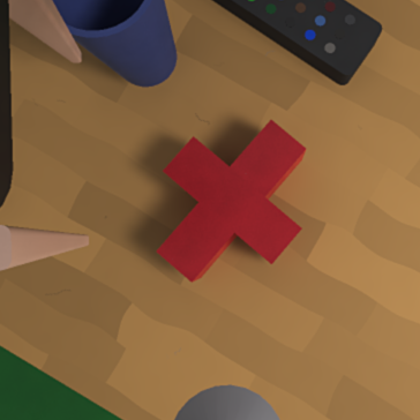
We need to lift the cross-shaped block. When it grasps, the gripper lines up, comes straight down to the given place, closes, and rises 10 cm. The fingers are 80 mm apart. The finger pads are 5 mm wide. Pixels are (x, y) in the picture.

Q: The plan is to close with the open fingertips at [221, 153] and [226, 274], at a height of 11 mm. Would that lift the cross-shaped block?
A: Yes
